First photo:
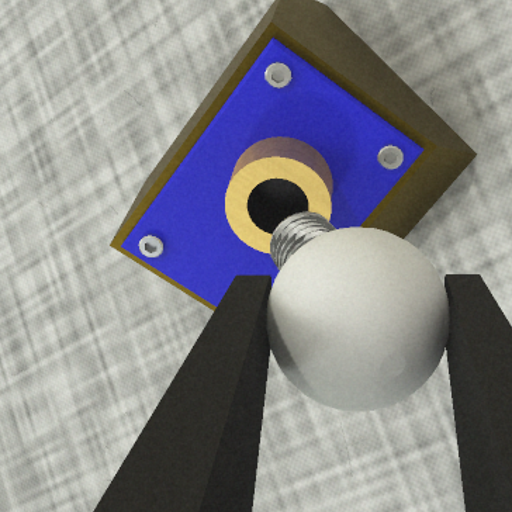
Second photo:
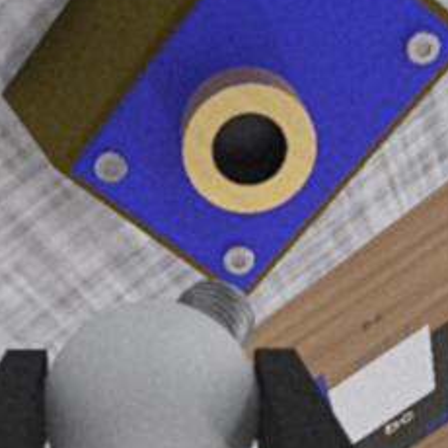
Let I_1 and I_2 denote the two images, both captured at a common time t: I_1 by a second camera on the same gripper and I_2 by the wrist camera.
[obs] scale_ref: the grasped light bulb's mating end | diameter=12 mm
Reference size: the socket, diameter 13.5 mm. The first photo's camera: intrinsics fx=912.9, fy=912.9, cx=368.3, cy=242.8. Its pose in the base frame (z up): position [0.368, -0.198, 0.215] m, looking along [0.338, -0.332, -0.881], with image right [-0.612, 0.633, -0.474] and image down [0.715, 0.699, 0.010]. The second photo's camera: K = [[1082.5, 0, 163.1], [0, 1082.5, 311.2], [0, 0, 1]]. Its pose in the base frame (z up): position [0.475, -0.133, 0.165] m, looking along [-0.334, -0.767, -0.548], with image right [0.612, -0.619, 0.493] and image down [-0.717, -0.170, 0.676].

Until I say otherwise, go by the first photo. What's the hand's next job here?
Tilt the grasped light bulb's rear end 20° left and 4° farther from the camera, pivoting on its leading end. Shift the grasped light bulb 5.6 mm left and 12.9 mm farther from the camera. Then slide it straight in.
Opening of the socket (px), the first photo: (278, 207)
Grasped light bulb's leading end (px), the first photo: (302, 242)
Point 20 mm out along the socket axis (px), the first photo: (270, 247)
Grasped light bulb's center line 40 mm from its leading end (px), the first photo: (391, 363)
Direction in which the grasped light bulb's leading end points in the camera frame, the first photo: [-0.36, -0.40, 0.84]
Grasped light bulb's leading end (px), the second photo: (216, 315)
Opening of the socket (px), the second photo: (249, 149)
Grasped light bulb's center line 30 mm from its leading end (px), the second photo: (143, 418)
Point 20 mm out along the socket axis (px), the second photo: (260, 187)
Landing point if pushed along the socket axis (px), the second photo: (203, 213)
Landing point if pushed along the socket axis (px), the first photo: (312, 156)
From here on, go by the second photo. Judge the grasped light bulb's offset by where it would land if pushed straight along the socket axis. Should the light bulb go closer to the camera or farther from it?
Closer
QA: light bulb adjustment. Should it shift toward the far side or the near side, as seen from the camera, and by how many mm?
Near side, 9.8 mm
